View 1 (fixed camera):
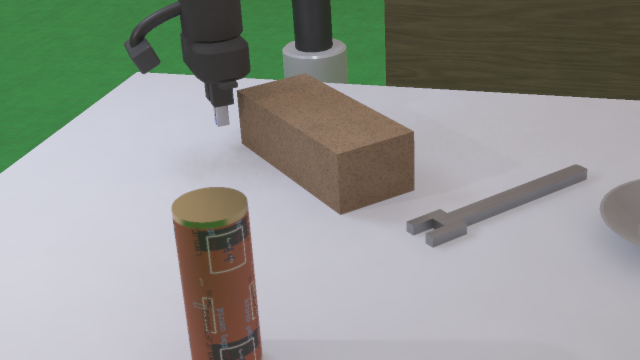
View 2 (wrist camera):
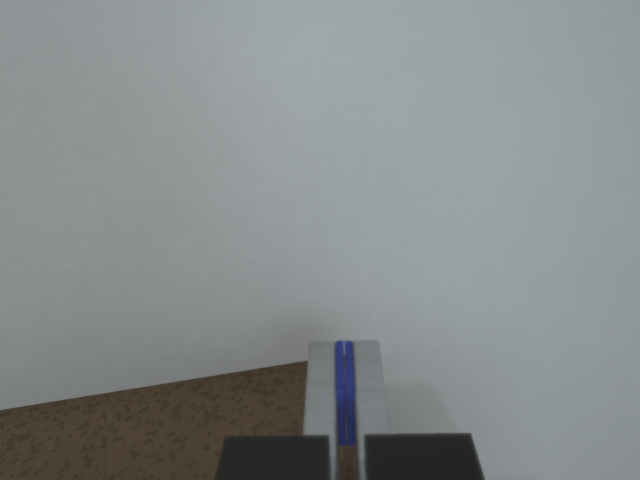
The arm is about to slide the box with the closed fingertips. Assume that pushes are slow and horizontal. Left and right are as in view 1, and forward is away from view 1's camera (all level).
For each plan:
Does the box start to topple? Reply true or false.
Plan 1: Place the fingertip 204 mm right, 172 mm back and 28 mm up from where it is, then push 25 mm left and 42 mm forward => false
